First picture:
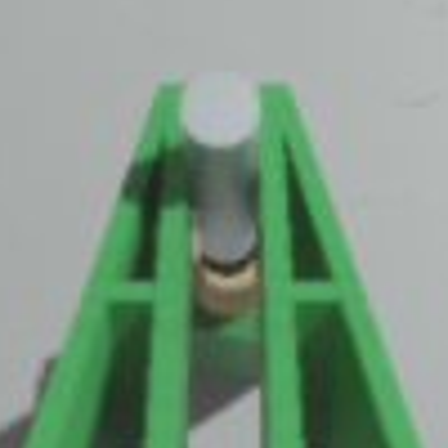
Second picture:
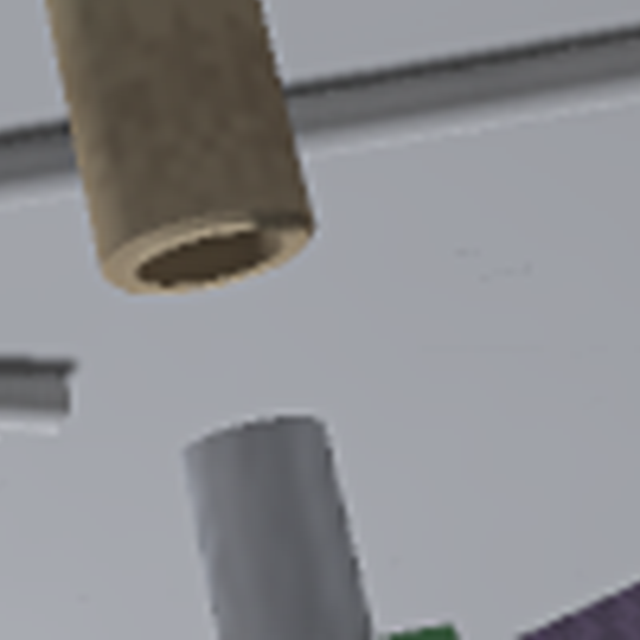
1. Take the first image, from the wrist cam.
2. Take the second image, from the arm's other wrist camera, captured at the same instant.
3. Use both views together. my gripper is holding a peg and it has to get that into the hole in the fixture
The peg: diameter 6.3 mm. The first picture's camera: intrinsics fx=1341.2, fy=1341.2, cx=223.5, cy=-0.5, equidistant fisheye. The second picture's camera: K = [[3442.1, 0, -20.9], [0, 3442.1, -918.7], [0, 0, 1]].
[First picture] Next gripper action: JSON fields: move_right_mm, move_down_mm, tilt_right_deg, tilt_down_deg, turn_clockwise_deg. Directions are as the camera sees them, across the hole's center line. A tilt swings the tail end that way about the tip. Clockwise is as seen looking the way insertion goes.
{"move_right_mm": 0.0, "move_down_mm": -0.1, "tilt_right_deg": 0, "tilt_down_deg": 0, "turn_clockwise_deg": 0}
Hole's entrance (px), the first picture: (227,249)
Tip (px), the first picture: (226,234)
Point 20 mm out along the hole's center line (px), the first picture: (224,203)
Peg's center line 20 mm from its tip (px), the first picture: (223,183)
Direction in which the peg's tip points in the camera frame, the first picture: [0.01, 0.40, 0.91]
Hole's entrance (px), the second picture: (210,259)
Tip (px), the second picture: (252,441)
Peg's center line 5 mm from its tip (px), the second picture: (280,566)
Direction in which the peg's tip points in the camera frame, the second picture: [-0.18, -0.79, 0.58]
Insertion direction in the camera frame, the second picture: [-0.18, -0.79, 0.58]
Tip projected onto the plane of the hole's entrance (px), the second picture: (211,258)
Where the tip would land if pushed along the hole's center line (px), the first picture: (227,250)
